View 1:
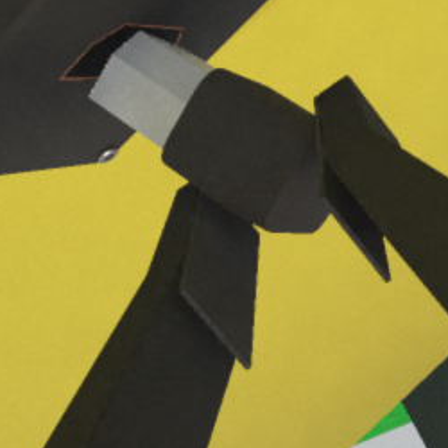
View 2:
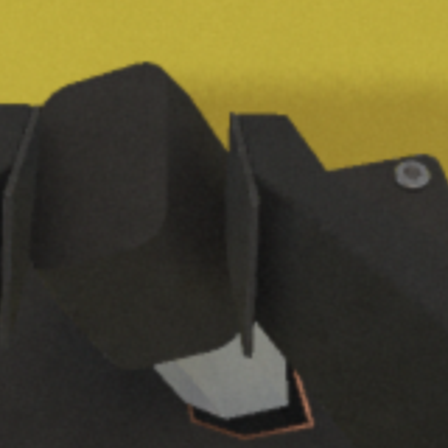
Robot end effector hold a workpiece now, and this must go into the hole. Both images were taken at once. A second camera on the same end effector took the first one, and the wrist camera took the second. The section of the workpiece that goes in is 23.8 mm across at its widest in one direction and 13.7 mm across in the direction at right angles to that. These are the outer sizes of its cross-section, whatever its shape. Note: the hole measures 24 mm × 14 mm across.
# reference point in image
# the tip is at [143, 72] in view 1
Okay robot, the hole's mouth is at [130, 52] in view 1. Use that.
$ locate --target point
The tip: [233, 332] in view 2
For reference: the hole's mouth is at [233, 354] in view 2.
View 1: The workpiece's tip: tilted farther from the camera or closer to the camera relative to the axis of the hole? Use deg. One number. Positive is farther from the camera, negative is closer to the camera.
+11

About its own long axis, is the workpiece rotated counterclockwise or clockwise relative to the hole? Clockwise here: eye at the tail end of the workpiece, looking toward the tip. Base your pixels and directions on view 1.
clockwise

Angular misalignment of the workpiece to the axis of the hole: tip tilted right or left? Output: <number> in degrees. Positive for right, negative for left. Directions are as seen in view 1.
-19

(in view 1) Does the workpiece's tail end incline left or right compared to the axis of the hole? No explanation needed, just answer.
right
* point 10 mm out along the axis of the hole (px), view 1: [158, 95]
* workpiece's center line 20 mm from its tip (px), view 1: [227, 128]
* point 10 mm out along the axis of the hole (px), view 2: [232, 307]
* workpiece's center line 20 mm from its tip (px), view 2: [168, 250]
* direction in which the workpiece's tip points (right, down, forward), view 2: [0.43, 0.66, 0.62]
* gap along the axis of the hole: 5 mm
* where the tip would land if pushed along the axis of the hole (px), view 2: [233, 354]
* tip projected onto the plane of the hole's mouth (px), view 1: [130, 52]
